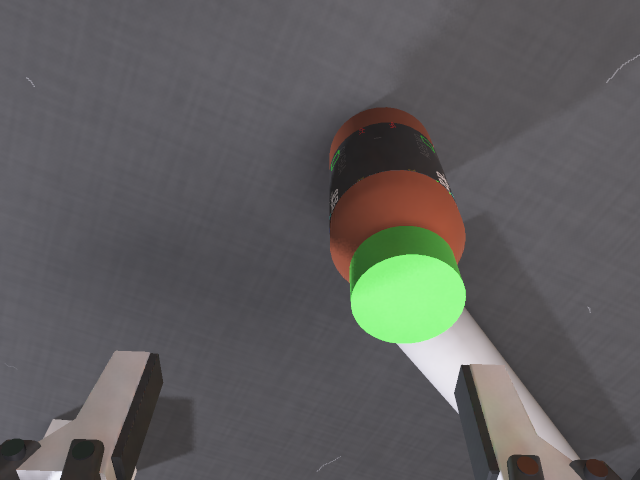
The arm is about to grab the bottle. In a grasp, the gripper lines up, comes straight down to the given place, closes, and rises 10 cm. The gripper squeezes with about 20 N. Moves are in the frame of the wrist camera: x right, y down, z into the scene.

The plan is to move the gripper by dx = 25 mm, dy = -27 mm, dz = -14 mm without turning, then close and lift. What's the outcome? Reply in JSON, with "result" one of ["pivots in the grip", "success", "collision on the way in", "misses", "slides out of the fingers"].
{"result": "success"}

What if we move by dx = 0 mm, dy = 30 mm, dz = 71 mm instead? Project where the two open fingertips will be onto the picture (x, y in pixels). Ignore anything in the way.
[211, 401] and [413, 408]

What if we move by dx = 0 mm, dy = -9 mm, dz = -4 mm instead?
[157, 336] and [460, 347]

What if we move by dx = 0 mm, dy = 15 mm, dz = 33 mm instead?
[189, 389] and [432, 398]

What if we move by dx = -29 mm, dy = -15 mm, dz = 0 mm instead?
[54, 312] and [350, 323]

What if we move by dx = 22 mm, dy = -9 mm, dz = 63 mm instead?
[265, 305] and [474, 313]

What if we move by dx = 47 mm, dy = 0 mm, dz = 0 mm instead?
[333, 367] and [628, 378]
